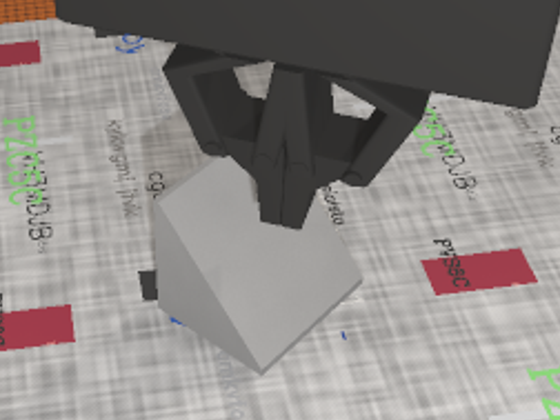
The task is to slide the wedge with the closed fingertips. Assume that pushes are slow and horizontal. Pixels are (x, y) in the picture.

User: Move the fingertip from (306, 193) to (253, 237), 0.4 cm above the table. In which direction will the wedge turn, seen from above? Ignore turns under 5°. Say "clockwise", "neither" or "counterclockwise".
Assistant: counterclockwise

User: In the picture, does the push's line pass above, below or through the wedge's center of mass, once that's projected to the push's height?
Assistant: Above it

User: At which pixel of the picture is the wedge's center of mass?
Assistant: (247, 250)

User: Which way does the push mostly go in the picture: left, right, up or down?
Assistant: left
